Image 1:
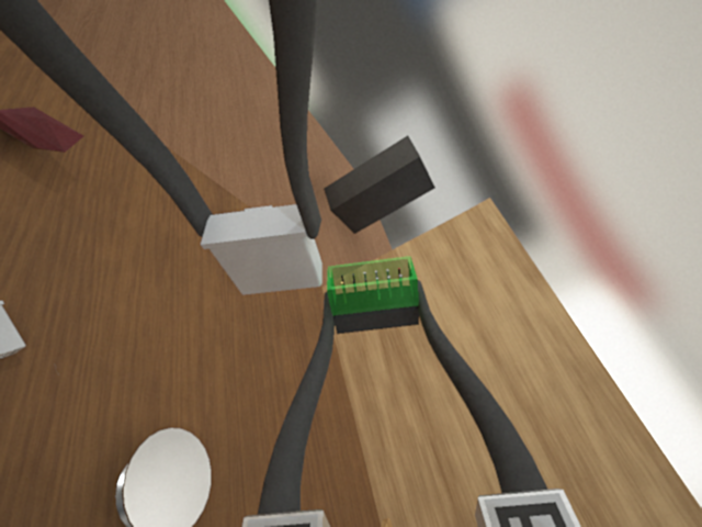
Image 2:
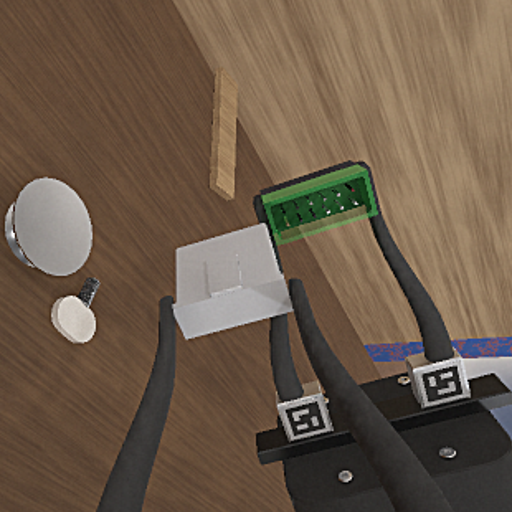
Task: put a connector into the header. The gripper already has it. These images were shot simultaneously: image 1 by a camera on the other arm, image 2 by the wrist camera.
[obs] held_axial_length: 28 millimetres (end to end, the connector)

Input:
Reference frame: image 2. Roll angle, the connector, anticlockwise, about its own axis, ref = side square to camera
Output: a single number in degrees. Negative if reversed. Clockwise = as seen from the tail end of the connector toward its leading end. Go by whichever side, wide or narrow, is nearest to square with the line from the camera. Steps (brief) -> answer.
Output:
Across its leading end, its midline runs from (180, 262) to (269, 236)
Square to the camera, that would run from (178, 256) to (270, 243)
So it's rolled about 10° anticlockwise
Answer: 10
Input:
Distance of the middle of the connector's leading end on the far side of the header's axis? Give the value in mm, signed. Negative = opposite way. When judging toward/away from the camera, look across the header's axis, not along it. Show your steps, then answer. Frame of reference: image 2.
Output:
Image 2: leading end at (224, 249), header at (320, 209)
Image 1: leading end at (282, 278), header at (370, 272)
Let g be the gap along the axis, d the offset away from image 2's camera, and s the offset to the right in image 2
s ≈ -30.9 mm
In image 2 it looks -7.6 mm out along the axis: 0.28 g + 0.9 d + 0.34 s = -7.6
In image 1 it looks 1.8 mm out along the axis: 0.8 g - 0.6 d - 0.01 s = 1.8
Solving: g = 3.5 mm, d = 2.1 mm
Answer: 2.1
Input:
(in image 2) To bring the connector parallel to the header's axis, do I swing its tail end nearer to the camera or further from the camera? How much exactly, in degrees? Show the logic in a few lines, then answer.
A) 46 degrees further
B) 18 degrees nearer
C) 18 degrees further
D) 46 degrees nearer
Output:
Leading end at (224, 249)
20 mm back along its center line: (230, 291)
If it were straight, that would be at (223, 271)
The difference has a component of 21.6 px further from the camera
At about 3.51 px/mm, that's 21.6 / 3.51 = 6.2 mm
Its tail end leans asin(6.2 / 20) = 18° that way, so its leading end points nearer to the camera
Answer: B
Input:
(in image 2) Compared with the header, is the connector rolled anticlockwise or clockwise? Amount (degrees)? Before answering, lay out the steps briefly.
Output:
Across its leading end, its midline runs from (180, 262) to (269, 236)
Matched to the header, that would run from (180, 263) to (269, 235)
So it's rolled about 1° clockwise
Answer: clockwise, 1 degree
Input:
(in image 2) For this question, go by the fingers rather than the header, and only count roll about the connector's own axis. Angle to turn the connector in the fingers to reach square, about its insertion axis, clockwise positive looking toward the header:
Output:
+10°
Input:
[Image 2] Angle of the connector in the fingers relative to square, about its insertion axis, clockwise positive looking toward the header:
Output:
-10°
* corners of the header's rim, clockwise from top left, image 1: (331, 268), (407, 258), (413, 276), (330, 286)
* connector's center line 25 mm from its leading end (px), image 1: (258, 230)
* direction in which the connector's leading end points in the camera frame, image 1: [0.13, 0.60, 0.79]
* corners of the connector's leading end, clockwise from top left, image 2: (174, 248), (265, 221), (273, 250), (186, 275)
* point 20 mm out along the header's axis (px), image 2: (333, 225)
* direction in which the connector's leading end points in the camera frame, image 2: [-0.04, -0.58, 0.81]
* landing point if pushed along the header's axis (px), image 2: (224, 246)
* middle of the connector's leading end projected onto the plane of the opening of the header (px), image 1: (285, 286)
